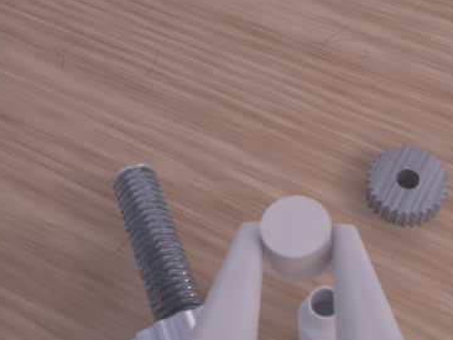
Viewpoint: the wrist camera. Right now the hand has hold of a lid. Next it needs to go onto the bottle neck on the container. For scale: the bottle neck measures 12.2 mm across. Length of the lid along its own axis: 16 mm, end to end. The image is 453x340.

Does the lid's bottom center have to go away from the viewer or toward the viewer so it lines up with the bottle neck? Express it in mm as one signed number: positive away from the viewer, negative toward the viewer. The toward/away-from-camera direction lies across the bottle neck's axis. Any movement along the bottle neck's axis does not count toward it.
0

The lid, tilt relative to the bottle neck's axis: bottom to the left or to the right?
right

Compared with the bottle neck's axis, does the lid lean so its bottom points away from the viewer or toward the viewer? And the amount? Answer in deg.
toward, 3.2°

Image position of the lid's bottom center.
(299, 253)

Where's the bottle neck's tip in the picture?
(325, 302)

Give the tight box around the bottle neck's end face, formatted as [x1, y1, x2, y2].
[307, 285, 343, 319]

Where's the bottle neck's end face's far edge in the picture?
(325, 285)

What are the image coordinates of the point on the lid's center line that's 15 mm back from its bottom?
(295, 227)

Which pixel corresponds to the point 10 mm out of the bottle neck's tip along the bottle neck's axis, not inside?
(326, 293)

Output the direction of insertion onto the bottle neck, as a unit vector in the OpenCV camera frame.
[0.02, 0.42, 0.91]

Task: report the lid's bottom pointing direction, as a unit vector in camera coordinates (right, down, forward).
[0.06, 0.47, 0.88]

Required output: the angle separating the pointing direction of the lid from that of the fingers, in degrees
65.2°

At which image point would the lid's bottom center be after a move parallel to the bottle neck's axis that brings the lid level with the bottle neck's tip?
(302, 301)

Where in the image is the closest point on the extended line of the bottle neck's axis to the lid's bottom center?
(328, 254)
